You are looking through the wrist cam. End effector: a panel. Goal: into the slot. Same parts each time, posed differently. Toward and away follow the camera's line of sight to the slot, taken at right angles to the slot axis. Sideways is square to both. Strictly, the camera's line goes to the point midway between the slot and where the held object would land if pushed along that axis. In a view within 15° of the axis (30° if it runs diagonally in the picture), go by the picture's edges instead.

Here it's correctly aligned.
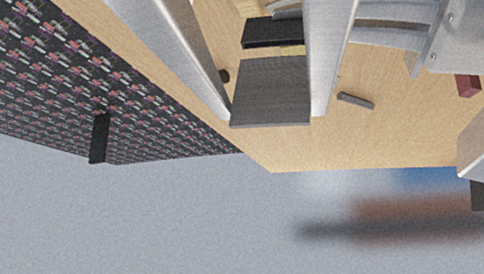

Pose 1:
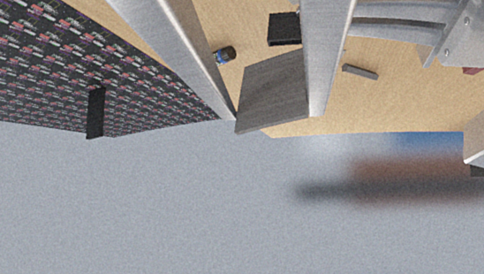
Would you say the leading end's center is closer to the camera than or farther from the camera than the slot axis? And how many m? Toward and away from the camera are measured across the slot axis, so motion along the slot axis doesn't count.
Closer, 0.0051 m
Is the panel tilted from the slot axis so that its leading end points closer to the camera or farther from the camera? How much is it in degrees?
Farther, 8.0°
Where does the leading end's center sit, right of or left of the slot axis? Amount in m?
Left, 0.0145 m
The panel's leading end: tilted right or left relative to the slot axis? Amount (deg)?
Right, 1.9°
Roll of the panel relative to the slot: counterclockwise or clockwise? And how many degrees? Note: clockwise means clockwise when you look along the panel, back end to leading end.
Counterclockwise, 19.9°

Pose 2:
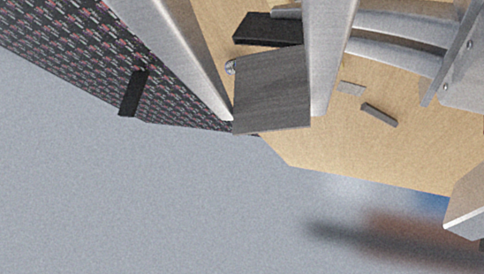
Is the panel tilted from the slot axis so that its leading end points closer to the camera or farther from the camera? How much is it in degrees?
Closer, 6.2°
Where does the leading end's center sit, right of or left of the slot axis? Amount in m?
Right, 0.0033 m
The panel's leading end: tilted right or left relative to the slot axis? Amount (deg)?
Left, 20.2°
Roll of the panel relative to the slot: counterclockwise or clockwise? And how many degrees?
Counterclockwise, 7.2°

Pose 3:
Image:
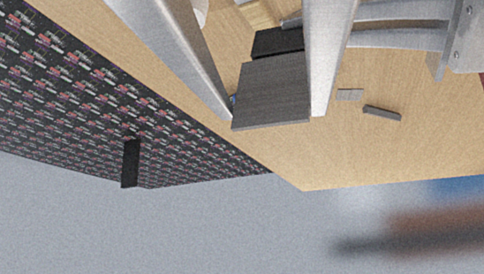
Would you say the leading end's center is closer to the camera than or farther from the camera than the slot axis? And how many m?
Farther, 0.0028 m
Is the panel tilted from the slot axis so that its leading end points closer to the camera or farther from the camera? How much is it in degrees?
Closer, 3.7°
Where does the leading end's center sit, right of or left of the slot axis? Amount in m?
Left, 0.0066 m
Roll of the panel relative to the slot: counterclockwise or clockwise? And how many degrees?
Counterclockwise, 1.6°

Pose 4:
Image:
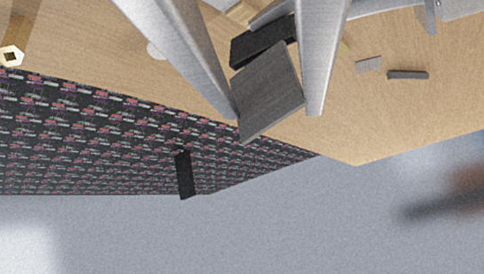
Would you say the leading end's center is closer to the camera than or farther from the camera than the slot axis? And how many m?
Farther, 0.0025 m
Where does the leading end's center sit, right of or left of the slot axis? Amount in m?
Left, 0.0034 m
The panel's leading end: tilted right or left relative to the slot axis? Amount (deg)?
Left, 9.5°
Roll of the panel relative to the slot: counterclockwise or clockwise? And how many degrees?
Counterclockwise, 5.9°

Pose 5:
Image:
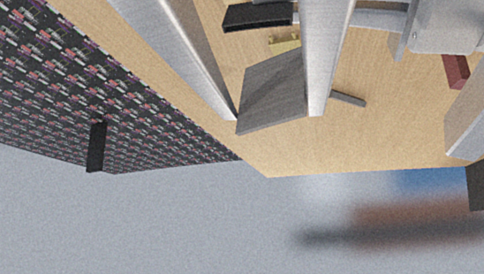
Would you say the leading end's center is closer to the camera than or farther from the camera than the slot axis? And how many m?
Farther, 0.0034 m
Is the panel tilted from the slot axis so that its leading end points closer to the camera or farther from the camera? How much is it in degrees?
Closer, 1.7°
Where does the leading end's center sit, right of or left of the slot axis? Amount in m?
Right, 0.0124 m
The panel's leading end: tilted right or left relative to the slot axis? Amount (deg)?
Right, 0.8°
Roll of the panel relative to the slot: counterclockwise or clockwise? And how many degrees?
Counterclockwise, 23.9°

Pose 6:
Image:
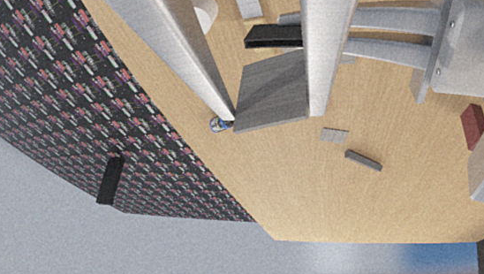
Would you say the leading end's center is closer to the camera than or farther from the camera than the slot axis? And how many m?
Farther, 0.0025 m
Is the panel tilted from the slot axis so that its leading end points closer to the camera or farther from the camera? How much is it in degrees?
Closer, 13.2°
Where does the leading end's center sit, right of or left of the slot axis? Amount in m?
Right, 0.0013 m
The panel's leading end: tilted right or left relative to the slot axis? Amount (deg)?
Left, 11.1°
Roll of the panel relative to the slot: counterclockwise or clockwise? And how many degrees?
Counterclockwise, 17.2°

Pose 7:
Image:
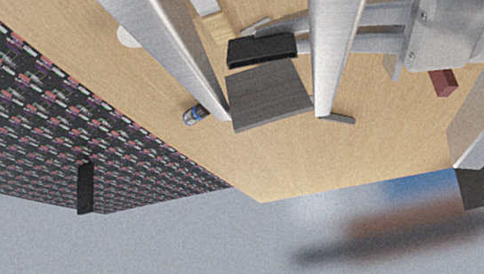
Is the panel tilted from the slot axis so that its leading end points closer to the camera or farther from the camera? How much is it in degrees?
Farther, 7.5°
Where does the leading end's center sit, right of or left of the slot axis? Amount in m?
Left, 0.0026 m
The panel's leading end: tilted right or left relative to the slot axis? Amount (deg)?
Left, 8.9°
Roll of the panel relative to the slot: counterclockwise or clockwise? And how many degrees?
0.0°
